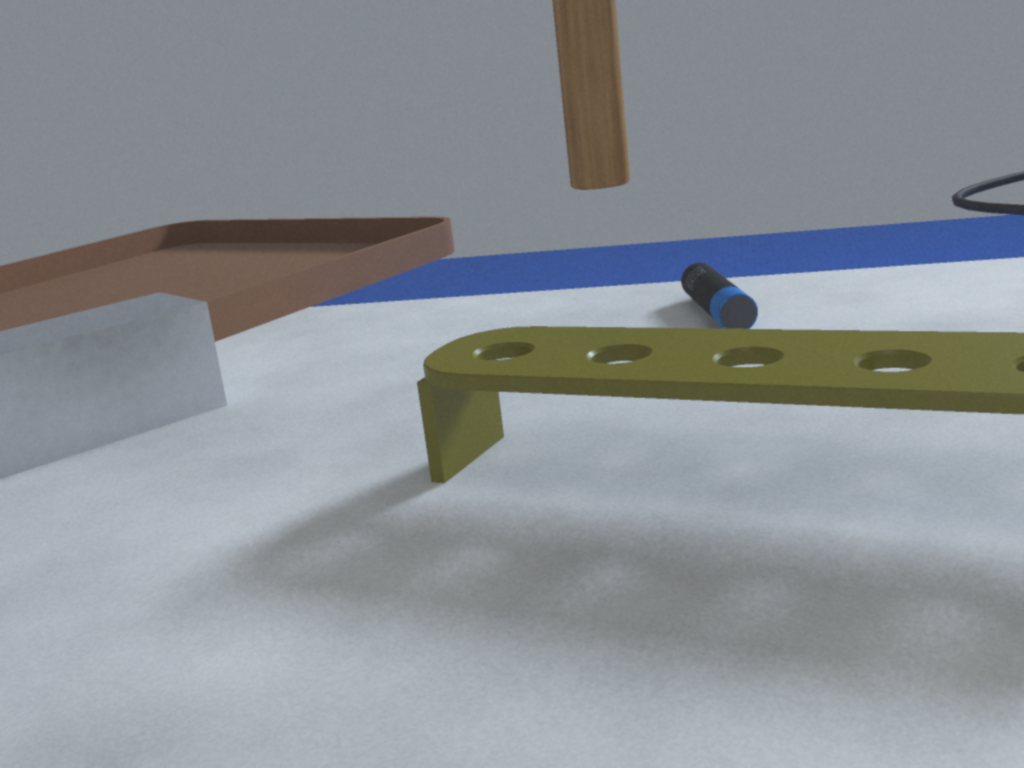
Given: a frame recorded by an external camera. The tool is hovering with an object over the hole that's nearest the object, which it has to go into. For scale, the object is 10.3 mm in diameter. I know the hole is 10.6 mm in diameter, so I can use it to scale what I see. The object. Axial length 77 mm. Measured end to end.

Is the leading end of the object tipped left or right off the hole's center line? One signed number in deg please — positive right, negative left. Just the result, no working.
0

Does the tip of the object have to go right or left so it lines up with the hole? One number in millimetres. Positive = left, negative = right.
-0.6

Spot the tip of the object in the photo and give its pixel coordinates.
(600, 185)

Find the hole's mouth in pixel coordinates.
(619, 353)

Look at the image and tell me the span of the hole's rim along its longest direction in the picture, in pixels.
59 px

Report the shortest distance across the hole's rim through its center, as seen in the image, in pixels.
16 px

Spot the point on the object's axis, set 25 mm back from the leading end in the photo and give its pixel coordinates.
(586, 33)

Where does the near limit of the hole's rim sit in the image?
(620, 361)

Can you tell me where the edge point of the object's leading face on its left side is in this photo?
(573, 188)

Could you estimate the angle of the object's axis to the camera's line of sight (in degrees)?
82°

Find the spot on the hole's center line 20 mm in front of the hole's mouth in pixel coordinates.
(609, 243)

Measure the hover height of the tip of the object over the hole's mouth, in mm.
30.4 mm

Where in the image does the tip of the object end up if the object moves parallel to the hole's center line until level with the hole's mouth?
(616, 355)
